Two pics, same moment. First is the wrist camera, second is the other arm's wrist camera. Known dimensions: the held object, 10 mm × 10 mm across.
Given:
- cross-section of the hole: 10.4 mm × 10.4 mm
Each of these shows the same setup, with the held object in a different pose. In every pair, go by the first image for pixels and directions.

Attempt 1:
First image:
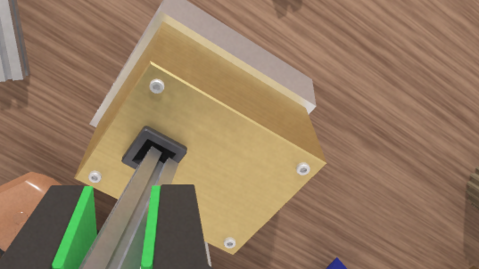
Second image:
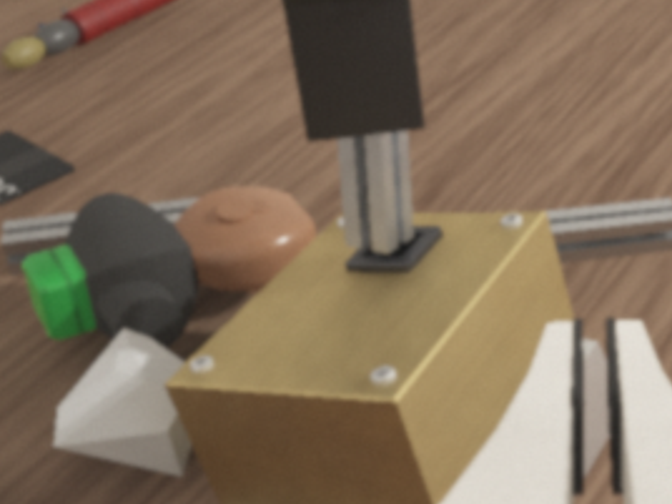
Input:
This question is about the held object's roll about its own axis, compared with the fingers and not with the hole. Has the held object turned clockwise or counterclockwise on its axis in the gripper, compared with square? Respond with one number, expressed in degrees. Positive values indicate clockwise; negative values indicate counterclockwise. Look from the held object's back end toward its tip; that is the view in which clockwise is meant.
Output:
33
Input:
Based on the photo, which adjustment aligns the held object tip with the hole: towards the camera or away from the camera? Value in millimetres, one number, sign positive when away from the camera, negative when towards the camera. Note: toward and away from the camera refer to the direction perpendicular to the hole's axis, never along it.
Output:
-1.9
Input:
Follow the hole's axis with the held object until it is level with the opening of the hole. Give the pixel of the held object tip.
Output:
(157, 162)
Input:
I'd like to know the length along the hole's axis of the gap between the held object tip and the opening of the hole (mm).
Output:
1.9 mm

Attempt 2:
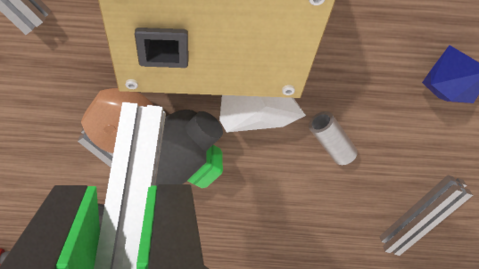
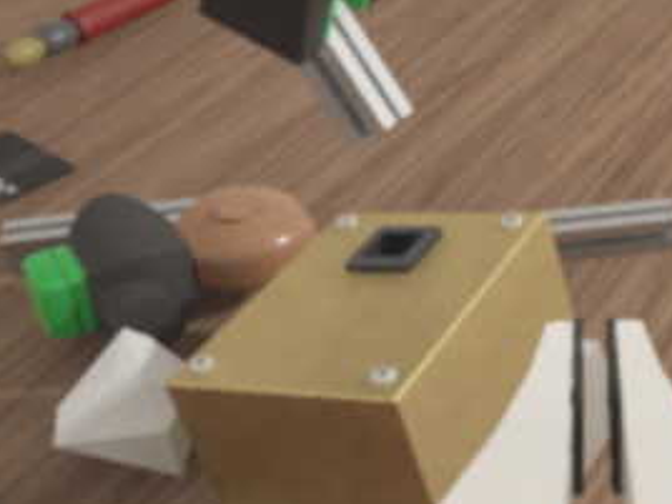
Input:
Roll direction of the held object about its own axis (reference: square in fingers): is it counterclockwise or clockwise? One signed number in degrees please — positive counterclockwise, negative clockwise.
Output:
3
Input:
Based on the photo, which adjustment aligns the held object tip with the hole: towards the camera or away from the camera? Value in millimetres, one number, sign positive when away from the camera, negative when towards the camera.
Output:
4.6
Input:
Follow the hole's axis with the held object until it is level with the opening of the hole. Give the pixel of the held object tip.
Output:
(154, 40)
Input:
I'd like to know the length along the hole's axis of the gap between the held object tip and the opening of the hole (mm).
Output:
24.6 mm

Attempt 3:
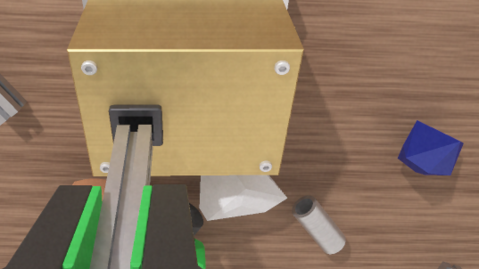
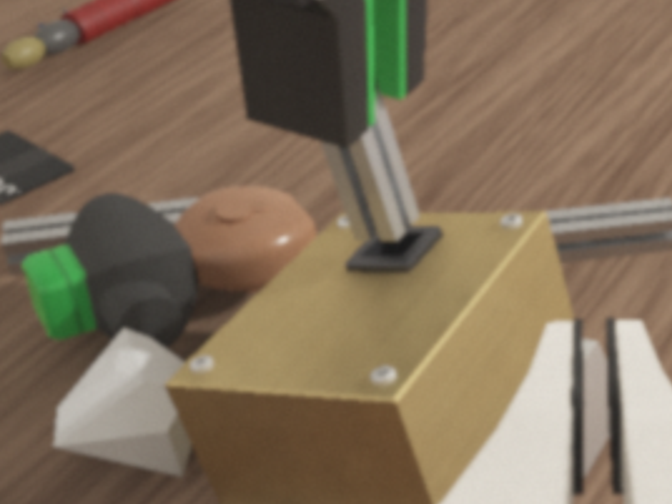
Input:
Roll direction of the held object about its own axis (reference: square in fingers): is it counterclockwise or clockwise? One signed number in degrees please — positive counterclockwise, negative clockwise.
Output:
0
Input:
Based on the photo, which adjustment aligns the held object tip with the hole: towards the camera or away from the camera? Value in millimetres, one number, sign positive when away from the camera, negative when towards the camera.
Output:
0.0
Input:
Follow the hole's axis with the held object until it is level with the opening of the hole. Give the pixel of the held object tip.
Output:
(136, 128)
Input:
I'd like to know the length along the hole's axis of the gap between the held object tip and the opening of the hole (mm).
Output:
3.7 mm

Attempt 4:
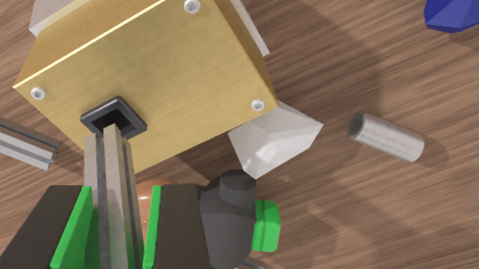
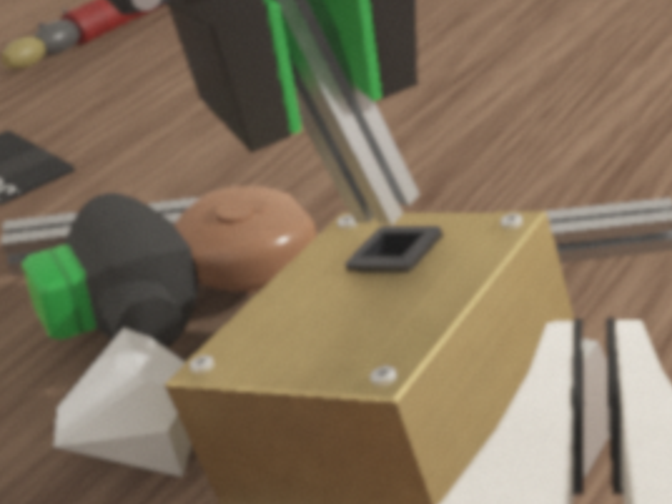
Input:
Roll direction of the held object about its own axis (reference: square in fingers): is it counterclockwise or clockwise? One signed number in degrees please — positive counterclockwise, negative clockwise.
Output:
24
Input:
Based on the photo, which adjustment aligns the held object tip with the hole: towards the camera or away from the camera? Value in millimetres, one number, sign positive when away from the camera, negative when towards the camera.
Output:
1.0
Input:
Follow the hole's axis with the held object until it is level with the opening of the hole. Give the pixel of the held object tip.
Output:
(110, 122)
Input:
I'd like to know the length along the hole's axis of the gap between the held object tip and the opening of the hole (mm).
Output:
8.3 mm

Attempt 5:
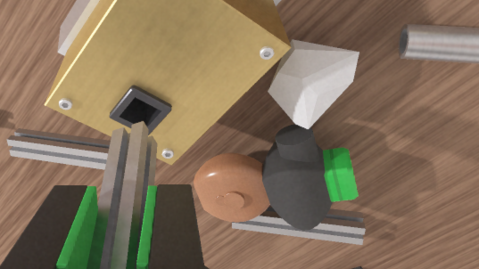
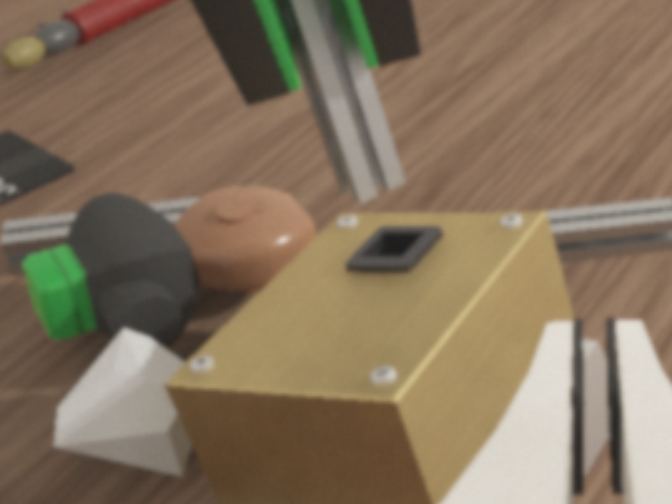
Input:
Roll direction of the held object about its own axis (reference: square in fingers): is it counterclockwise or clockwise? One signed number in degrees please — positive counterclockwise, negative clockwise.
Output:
22
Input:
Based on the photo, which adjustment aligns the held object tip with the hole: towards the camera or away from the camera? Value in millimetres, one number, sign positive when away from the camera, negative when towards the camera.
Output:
3.7
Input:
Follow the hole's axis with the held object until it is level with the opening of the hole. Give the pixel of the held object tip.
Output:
(139, 105)
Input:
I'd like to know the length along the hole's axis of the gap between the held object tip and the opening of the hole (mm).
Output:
15.0 mm
